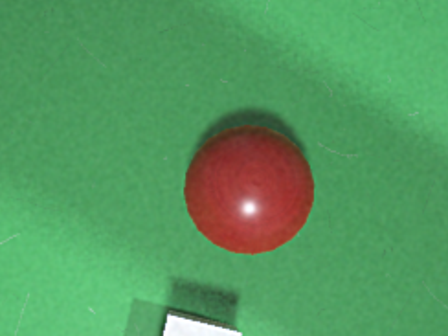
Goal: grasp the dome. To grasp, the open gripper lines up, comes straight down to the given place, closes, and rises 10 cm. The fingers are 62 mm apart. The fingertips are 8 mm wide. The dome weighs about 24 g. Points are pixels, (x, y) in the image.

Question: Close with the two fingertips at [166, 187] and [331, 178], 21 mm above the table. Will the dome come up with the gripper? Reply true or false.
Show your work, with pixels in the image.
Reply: Way in: clear.
The fingers overlap it by 6 mm from their tips.
They meet a corner or a slope.
That's too steep for friction to hold.
Answer: false
